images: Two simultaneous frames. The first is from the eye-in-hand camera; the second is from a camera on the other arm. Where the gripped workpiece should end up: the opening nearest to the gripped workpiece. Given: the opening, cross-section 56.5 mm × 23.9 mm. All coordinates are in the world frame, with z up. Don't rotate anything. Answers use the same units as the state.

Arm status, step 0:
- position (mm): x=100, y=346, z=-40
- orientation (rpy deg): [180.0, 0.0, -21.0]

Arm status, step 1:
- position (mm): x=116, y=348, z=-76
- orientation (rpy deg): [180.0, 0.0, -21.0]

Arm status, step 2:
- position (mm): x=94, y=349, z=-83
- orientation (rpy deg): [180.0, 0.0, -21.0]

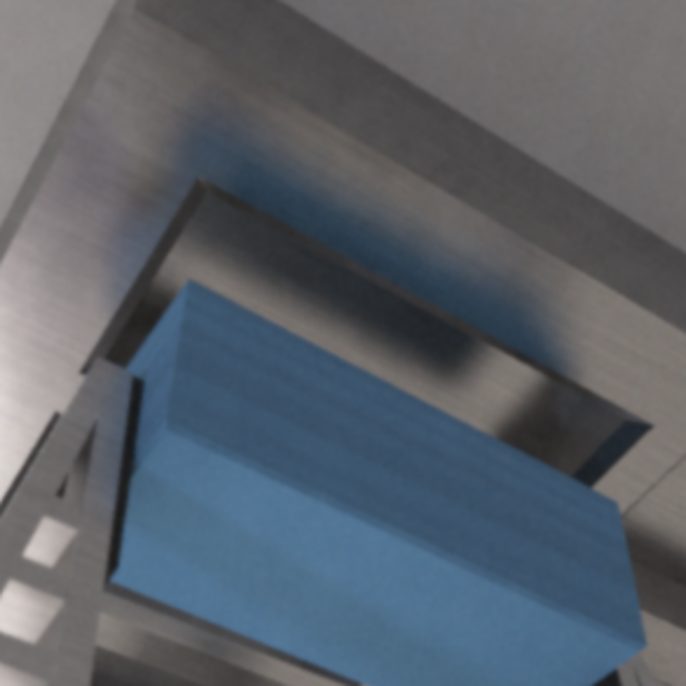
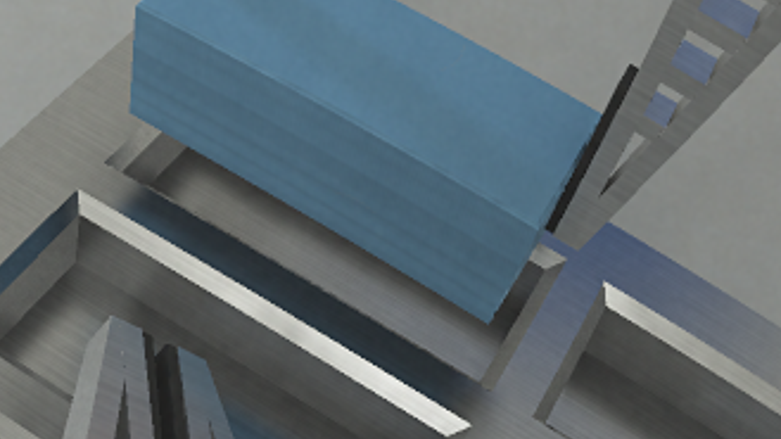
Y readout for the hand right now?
349
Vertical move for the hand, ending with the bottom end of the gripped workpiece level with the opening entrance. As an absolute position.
x=94, y=349, z=-93
